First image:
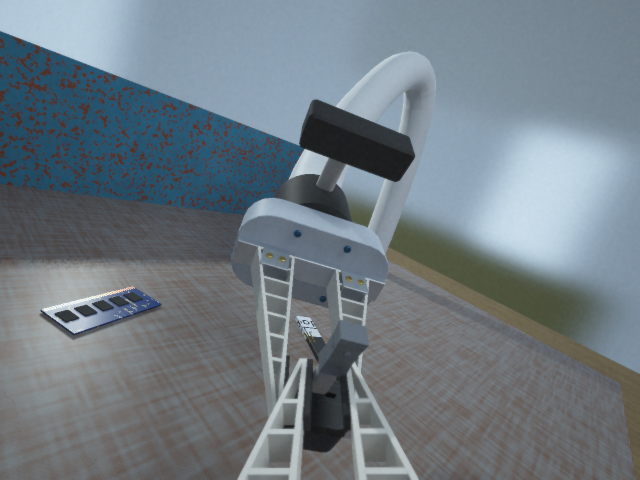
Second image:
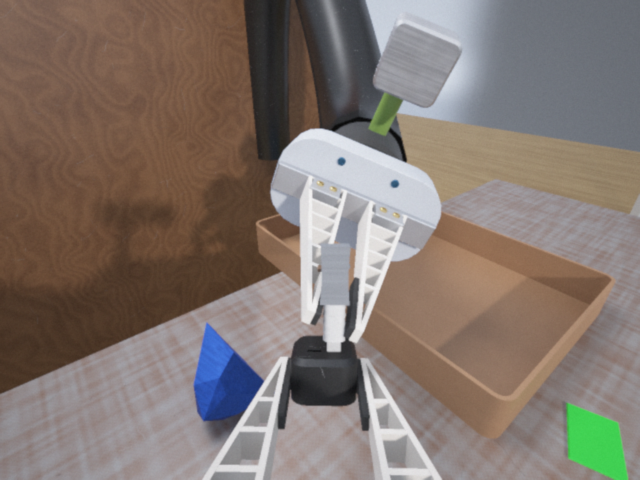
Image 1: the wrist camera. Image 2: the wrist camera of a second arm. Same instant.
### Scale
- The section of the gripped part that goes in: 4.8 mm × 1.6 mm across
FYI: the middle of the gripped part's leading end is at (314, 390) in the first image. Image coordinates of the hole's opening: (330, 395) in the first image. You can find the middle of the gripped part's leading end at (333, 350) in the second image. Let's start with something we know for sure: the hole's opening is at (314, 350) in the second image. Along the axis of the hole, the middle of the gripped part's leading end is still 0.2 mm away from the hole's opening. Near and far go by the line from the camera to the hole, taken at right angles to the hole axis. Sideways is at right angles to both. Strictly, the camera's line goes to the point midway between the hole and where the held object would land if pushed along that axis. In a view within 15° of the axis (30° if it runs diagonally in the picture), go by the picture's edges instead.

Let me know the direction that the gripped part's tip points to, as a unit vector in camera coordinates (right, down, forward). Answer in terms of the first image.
[-0.36, 0.75, 0.55]
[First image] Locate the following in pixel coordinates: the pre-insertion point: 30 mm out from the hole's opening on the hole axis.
(362, 352)
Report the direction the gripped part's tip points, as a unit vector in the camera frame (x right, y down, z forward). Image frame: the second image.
[-0.01, 0.99, 0.14]
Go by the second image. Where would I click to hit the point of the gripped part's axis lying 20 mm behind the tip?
(334, 296)
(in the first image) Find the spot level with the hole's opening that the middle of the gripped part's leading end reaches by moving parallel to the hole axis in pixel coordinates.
(314, 390)
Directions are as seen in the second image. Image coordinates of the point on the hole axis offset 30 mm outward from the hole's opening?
(314, 268)
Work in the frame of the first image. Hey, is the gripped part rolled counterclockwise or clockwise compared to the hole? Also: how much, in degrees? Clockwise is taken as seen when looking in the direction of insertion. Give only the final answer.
0°
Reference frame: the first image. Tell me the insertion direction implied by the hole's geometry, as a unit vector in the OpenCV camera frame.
[-0.36, 0.75, 0.55]
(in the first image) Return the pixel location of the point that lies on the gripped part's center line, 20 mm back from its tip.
(333, 362)
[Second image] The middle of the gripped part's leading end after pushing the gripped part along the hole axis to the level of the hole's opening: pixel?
(333, 351)
